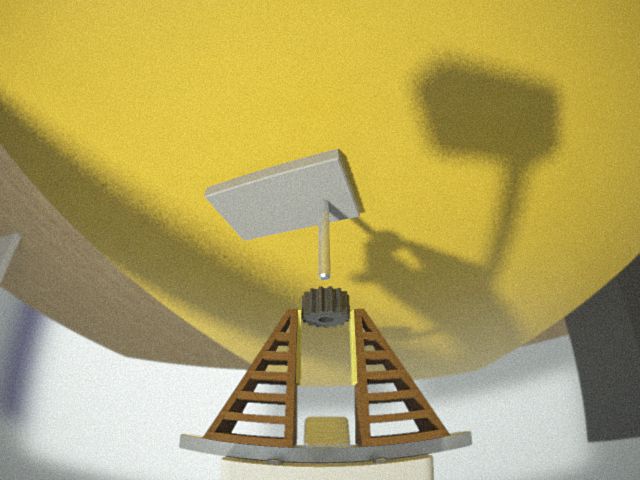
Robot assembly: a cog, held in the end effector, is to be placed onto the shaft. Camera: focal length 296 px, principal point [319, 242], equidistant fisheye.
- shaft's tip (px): [324, 278]
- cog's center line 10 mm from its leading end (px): [325, 318]
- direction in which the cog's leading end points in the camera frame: [0.00, -0.81, 0.59]
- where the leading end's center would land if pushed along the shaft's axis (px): [325, 274]
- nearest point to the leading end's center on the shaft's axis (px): [324, 299]

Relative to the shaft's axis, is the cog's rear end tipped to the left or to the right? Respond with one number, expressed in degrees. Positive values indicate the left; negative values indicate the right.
0

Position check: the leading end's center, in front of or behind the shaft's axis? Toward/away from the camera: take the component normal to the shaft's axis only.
in front
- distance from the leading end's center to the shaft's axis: 0.0034 m
